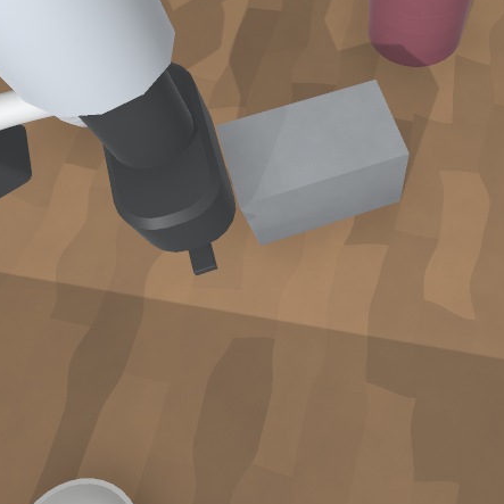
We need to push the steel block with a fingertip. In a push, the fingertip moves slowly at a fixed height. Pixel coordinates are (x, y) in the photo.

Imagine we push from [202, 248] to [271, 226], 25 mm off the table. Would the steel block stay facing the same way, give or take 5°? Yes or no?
No

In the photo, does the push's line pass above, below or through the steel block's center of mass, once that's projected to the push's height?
Below it

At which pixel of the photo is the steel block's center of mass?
[315, 166]

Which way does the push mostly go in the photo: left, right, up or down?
right
